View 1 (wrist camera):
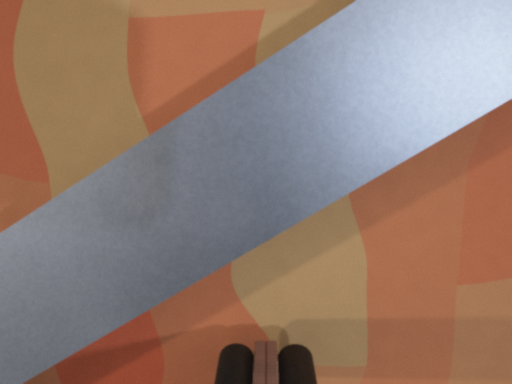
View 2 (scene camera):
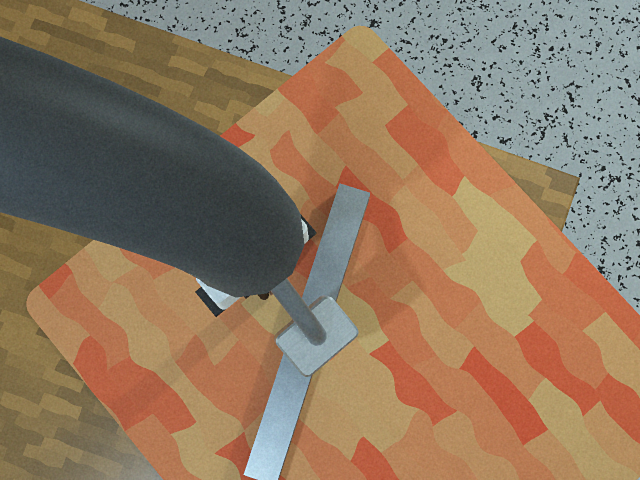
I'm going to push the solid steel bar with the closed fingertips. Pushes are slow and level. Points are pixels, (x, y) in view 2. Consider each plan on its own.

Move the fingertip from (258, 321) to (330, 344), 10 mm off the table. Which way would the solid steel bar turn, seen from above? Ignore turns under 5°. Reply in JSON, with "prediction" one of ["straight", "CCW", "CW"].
{"prediction": "CCW"}

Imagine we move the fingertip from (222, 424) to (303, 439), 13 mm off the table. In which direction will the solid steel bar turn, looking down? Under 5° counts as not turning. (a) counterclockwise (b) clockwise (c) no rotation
a

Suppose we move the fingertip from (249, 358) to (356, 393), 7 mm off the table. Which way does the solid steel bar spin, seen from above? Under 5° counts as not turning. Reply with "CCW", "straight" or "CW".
CCW

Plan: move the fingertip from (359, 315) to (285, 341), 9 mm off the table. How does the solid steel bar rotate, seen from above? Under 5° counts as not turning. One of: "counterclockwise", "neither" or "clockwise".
neither
